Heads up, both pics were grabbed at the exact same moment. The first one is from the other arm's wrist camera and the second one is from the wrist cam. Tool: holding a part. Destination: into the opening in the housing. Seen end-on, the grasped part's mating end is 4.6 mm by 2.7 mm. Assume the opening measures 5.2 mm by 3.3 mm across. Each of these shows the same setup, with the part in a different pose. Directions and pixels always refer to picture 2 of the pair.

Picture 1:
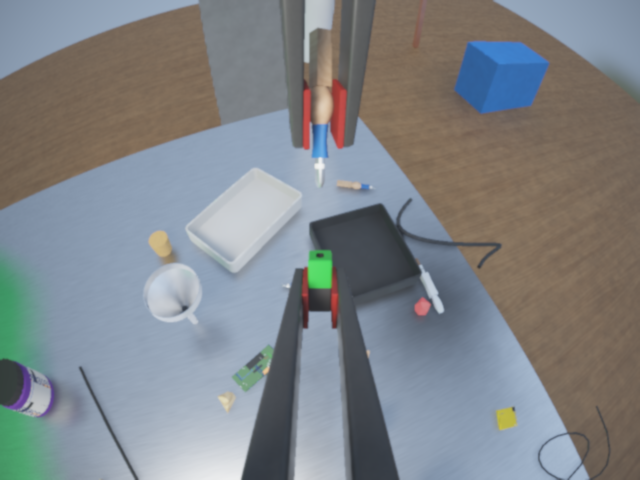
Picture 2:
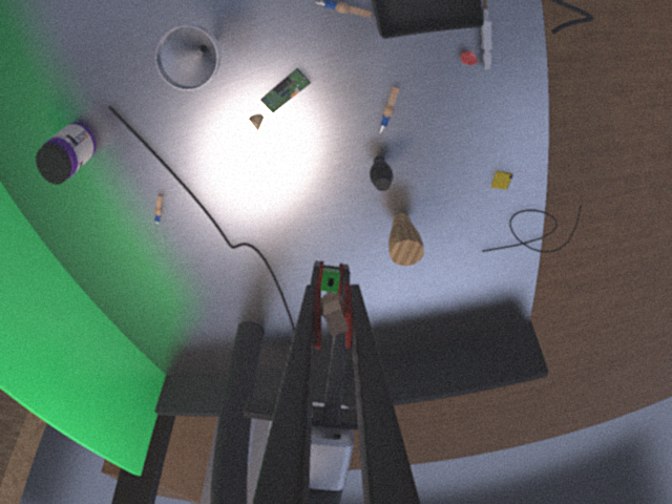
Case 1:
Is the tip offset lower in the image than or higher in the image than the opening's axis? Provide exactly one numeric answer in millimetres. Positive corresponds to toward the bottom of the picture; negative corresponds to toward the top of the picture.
2
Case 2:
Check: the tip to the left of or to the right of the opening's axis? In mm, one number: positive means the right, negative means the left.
0
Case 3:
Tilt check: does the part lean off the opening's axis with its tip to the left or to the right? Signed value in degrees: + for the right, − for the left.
-1
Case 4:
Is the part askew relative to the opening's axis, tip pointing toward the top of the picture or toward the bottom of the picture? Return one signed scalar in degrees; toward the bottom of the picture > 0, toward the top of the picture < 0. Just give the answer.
7
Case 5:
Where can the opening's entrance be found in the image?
(330, 282)

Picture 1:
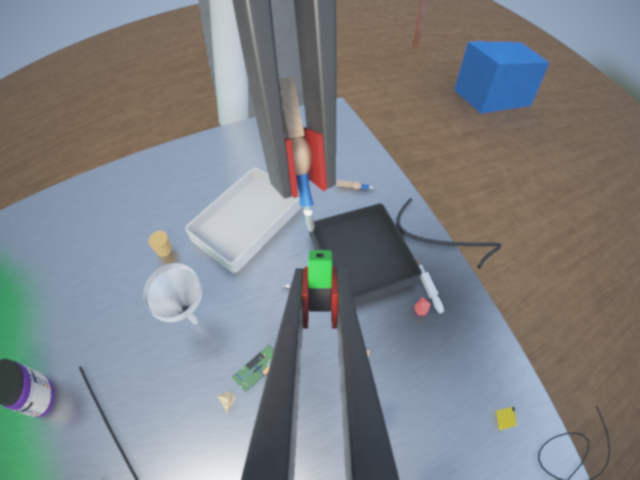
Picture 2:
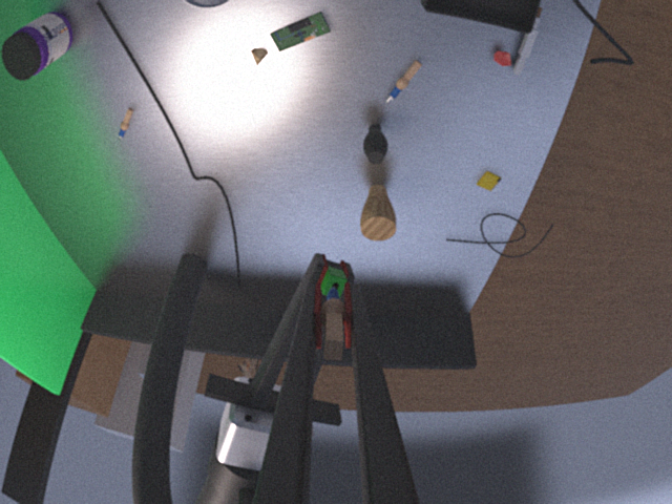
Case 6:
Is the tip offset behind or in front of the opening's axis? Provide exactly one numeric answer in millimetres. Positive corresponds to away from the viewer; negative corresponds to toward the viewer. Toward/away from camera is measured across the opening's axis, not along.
-4
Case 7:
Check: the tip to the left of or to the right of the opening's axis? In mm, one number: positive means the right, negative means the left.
-2
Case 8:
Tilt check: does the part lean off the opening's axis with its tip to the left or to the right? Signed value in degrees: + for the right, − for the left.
6
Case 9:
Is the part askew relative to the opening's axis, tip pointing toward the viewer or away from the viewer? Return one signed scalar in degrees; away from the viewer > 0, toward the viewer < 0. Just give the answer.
8
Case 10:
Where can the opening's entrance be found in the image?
(335, 287)

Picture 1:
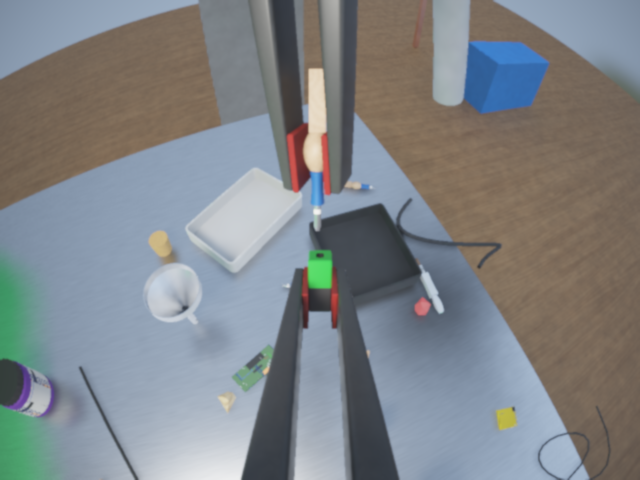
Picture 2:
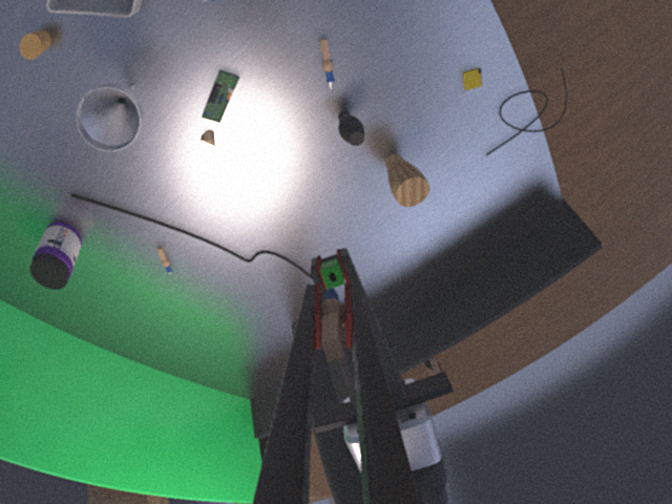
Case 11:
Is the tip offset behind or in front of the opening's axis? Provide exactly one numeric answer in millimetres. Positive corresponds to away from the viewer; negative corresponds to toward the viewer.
3
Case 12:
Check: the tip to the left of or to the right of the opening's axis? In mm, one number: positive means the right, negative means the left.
0
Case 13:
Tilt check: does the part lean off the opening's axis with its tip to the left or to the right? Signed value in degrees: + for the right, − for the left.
0
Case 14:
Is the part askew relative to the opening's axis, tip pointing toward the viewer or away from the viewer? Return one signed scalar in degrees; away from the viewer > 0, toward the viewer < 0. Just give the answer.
0
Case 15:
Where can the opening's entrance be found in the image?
(332, 277)
